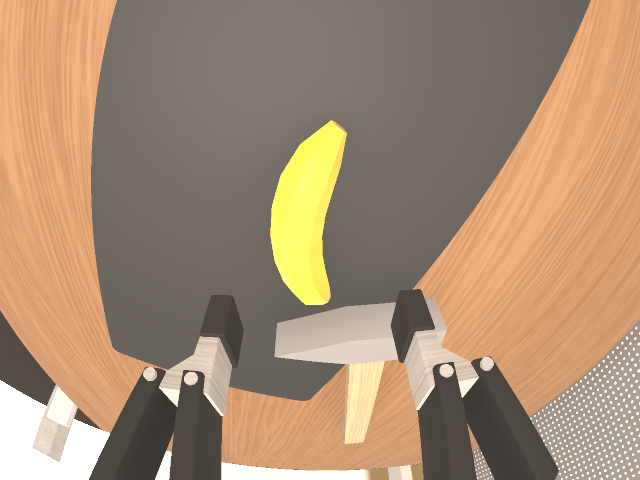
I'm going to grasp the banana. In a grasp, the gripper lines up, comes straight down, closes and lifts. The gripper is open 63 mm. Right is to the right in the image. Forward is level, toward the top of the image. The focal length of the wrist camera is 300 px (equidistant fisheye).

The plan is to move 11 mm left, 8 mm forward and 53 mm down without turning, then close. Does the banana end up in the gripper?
Yes.

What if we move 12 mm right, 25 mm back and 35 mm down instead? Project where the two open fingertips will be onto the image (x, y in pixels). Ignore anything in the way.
(279, 294) and (394, 290)

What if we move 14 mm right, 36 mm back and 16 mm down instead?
(282, 334) and (400, 328)
